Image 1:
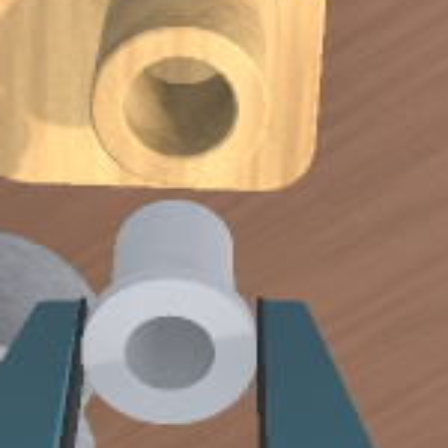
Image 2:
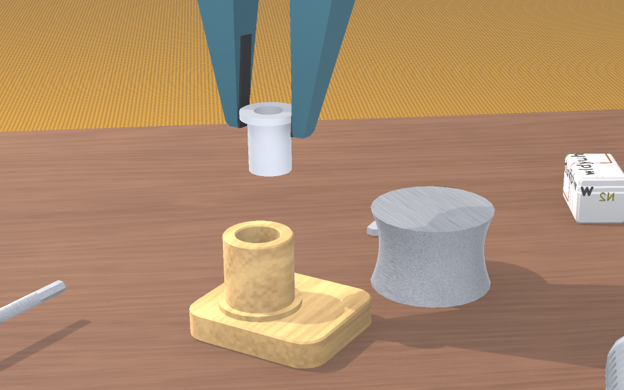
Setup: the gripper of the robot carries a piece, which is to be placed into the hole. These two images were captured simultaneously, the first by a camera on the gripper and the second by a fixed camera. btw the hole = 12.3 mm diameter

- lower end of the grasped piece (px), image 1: [174, 250]
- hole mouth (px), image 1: [179, 109]
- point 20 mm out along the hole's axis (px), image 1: [172, 205]
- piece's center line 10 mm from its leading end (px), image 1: [171, 308]
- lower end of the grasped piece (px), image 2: [270, 169]
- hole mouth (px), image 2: [258, 233]
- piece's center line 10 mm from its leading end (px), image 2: [269, 134]
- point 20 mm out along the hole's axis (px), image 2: [256, 165]
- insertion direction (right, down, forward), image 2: [0.01, 0.93, 0.36]
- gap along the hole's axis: 17 mm
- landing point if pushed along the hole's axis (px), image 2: [271, 224]
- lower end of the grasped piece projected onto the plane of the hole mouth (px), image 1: [179, 168]
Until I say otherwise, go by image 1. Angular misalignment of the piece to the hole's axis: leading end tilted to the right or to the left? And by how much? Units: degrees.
1° left
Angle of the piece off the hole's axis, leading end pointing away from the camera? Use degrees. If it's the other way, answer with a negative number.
0
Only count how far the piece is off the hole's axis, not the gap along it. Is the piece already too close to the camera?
No
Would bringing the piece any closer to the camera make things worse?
No
